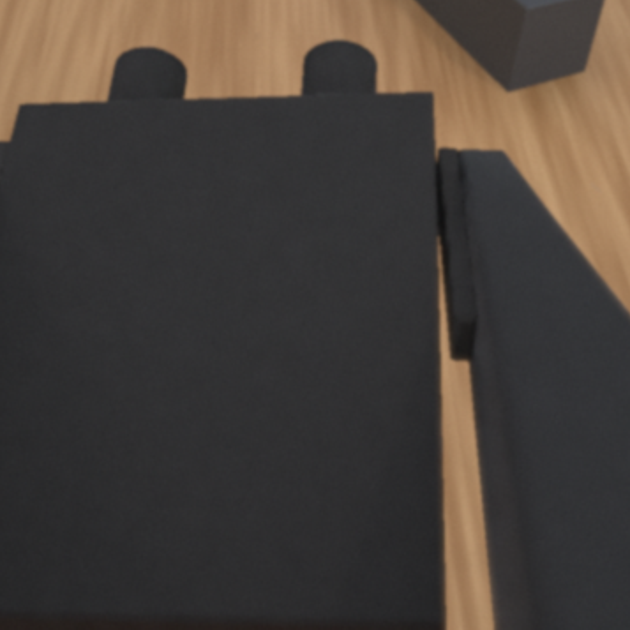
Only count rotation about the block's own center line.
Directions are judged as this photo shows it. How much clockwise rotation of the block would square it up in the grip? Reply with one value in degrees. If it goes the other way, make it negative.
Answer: +5.7

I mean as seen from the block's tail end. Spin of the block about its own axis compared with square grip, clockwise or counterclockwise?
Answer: Counterclockwise

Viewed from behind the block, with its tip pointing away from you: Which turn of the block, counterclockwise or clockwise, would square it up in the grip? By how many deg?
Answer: Clockwise, 5.7 deg

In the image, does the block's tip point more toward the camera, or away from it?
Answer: Away
